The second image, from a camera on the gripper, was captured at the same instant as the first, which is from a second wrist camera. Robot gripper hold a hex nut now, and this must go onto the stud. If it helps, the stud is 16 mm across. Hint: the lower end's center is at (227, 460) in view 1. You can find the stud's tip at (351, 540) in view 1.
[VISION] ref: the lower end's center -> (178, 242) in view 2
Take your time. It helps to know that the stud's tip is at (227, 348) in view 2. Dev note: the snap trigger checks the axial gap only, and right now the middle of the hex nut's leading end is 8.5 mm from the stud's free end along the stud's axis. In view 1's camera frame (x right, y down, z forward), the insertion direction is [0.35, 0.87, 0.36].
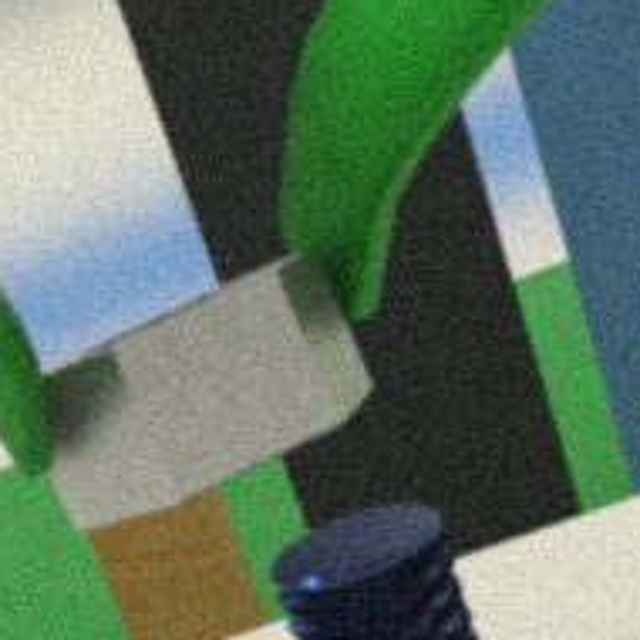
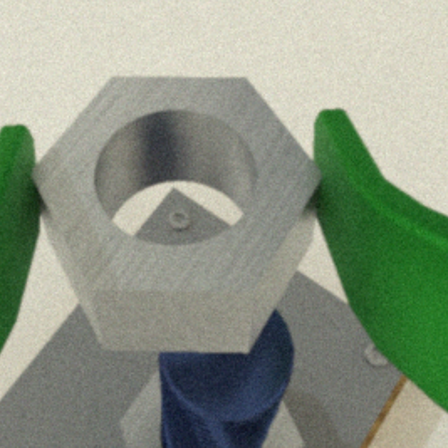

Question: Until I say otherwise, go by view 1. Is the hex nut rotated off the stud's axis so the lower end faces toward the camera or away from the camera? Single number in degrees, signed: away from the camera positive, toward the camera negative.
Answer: -7

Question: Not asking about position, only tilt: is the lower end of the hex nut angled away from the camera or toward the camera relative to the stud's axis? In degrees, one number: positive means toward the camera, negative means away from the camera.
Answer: 7
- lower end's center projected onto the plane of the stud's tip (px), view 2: (178, 269)
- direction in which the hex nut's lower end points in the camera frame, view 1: [0.41, 0.88, 0.24]

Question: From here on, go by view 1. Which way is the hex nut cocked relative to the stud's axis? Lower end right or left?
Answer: right

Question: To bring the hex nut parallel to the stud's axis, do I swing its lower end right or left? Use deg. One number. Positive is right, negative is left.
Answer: -4
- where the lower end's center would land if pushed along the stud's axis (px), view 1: (259, 546)
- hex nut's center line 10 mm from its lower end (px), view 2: (176, 193)
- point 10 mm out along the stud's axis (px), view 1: (313, 433)
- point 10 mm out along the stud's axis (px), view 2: (232, 321)

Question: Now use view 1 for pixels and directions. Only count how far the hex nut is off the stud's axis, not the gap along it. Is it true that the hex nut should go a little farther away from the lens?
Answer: No
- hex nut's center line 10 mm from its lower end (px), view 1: (180, 355)

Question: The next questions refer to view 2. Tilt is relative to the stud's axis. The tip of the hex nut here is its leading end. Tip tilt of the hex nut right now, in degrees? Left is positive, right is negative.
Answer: -3°
